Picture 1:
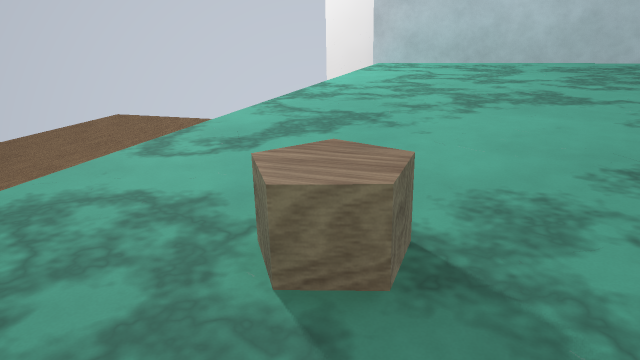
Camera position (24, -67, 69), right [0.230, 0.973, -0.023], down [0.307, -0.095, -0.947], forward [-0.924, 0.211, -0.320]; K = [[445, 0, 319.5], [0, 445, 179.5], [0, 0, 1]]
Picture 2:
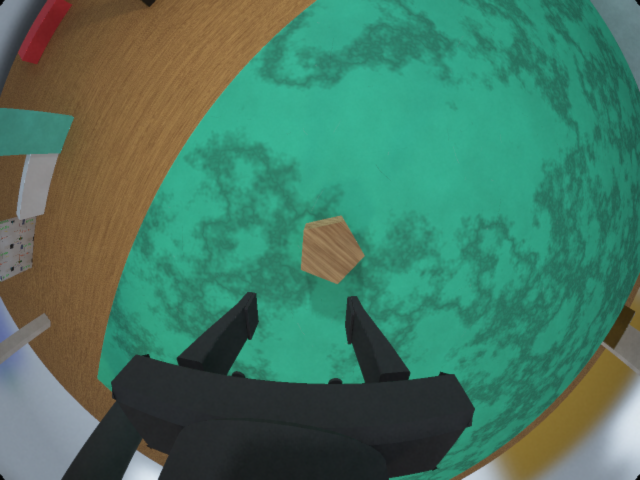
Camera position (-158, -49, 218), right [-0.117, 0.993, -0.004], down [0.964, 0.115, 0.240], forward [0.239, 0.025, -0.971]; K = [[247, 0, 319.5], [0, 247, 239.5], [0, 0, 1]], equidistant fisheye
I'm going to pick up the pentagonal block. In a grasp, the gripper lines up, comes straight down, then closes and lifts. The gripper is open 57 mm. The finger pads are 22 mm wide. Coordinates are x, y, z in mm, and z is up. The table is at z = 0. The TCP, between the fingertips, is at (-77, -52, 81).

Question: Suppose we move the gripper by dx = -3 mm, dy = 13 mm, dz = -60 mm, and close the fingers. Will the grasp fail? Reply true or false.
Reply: false
